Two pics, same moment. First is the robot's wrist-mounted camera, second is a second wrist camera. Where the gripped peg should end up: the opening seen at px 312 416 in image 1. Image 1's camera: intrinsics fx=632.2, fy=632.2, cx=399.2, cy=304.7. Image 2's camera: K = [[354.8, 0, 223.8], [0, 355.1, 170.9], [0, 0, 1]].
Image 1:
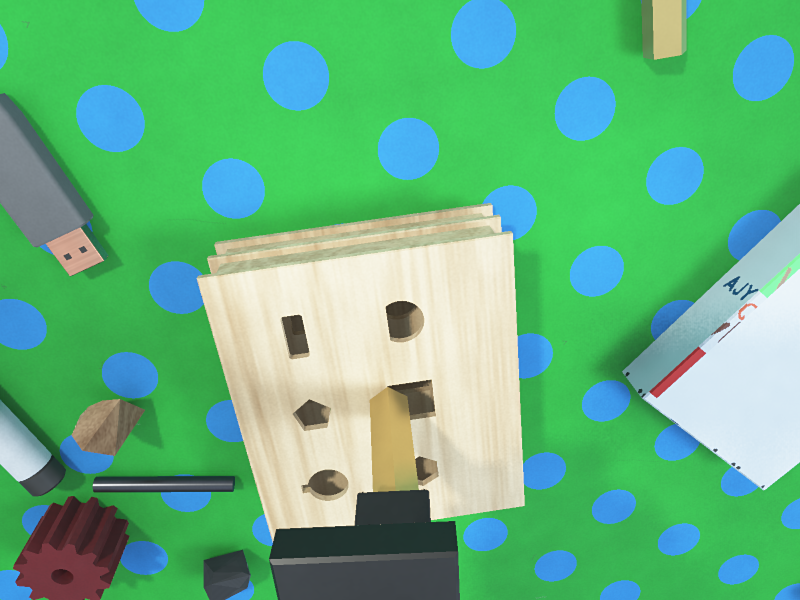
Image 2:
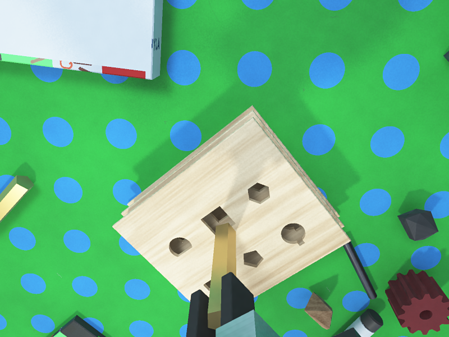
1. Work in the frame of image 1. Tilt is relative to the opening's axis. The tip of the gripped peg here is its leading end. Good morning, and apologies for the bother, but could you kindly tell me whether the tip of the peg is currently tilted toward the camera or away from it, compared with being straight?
Toward
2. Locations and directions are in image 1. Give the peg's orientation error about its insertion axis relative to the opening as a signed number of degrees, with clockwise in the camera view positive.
3°
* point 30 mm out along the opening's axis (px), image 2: [253, 296]
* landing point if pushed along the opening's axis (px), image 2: [225, 231]
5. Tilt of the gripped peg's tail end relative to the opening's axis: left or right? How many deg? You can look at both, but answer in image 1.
left, 1 degree
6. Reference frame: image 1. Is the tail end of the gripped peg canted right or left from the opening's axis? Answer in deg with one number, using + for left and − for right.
1
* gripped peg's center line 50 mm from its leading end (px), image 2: [221, 296]
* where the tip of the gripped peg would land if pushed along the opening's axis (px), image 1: [388, 402]
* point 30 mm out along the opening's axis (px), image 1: [308, 483]
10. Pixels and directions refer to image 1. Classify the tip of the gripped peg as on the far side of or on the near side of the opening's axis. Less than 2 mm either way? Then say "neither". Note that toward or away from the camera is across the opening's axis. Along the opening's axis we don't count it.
near side
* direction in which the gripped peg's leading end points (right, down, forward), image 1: [-0.06, -0.46, 0.88]
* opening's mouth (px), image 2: [252, 259]
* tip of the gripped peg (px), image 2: [225, 231]
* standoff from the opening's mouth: 0 mm
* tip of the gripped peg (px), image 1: [388, 403]
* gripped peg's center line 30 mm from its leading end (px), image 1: [394, 471]
